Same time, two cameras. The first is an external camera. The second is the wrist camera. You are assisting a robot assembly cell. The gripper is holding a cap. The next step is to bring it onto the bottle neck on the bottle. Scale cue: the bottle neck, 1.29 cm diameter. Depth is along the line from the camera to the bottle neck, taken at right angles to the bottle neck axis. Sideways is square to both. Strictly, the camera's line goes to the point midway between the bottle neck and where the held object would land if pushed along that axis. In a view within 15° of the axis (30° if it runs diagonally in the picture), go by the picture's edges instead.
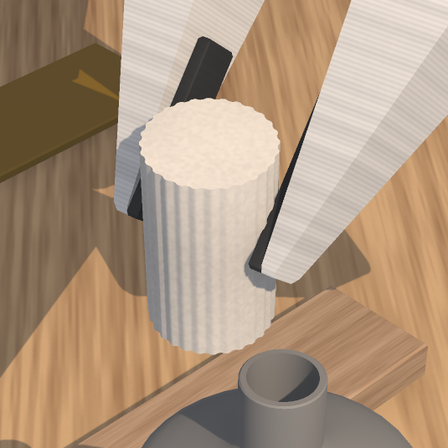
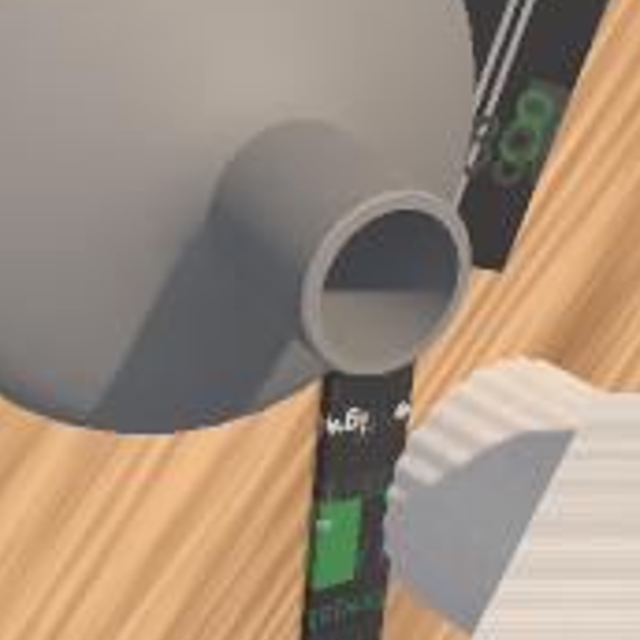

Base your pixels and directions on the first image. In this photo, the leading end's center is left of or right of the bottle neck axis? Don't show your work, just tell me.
Left
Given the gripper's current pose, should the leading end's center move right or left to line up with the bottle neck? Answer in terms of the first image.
Right
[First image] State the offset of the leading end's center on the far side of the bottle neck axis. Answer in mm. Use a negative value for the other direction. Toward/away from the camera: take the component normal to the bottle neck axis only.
6.0
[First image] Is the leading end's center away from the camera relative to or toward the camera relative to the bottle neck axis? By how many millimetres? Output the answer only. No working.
Away, 6.0 mm
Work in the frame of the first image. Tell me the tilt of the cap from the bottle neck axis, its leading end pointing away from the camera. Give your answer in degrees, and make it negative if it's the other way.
7
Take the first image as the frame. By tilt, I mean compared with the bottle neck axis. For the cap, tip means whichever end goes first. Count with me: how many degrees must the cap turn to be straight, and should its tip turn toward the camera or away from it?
7 degrees, toward the camera.
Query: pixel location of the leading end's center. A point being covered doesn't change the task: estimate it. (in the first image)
(211, 307)
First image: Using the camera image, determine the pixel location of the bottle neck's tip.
(283, 377)
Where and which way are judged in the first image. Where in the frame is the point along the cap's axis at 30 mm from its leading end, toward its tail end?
(209, 148)
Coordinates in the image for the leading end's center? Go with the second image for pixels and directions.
(488, 484)
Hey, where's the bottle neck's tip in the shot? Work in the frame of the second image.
(391, 287)
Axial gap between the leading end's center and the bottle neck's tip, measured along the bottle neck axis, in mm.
7.7 mm
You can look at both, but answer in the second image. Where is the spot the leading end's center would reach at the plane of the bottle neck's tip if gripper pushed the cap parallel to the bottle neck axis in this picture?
(422, 429)
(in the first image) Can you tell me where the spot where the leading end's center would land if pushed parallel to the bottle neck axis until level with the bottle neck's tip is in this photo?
(211, 348)
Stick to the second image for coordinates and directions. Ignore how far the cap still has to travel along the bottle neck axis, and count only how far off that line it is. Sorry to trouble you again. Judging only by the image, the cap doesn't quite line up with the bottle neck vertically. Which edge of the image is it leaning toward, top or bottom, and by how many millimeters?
Bottom, 6.0 mm
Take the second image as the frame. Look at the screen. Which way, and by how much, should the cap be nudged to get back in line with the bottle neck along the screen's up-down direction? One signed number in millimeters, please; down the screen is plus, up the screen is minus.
-6.0 mm
